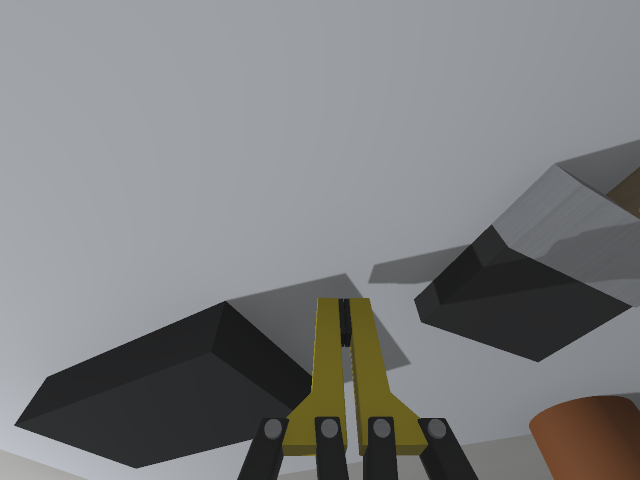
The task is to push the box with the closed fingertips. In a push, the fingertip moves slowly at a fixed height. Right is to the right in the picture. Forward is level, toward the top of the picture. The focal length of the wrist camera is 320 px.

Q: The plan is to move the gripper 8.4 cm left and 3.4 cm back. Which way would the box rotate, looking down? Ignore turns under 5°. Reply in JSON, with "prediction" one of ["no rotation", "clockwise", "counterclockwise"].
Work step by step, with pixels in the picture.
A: The push goes from (342, 305) to (154, 356).
In the picture, it goes mostly left.
The center of mass is at (172, 399). Projected to the push's height, it's at (174, 395).
The push's line passes above the center of mass.
Pushing left, above the center of mass, turns it counterclockwise.
Answer: {"prediction": "counterclockwise"}

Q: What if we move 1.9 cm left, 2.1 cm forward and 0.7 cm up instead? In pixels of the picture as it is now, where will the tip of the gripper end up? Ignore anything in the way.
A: (291, 281)
